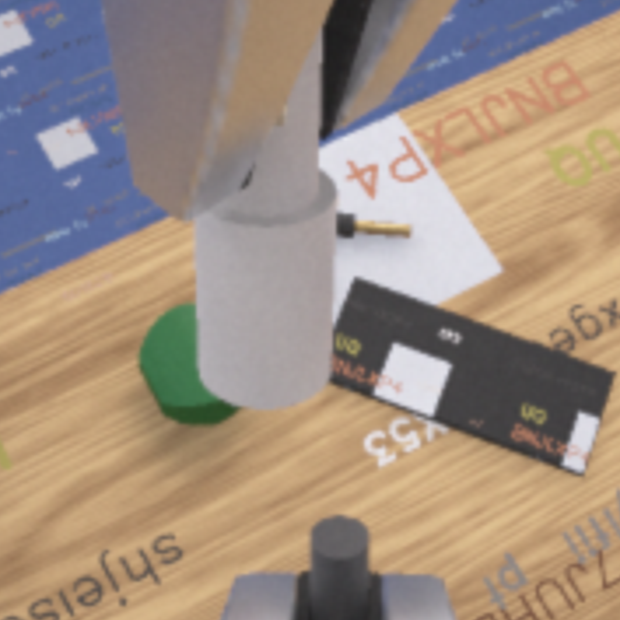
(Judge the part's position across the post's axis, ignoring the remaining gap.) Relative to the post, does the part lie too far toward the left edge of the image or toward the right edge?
It lies too far toward the left edge.

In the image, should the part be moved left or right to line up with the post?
Right

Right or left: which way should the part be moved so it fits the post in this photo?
right

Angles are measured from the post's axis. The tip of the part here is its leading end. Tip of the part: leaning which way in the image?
Left

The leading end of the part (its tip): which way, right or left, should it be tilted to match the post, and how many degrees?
Right, 2°

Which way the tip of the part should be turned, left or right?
It should be turned to the right.
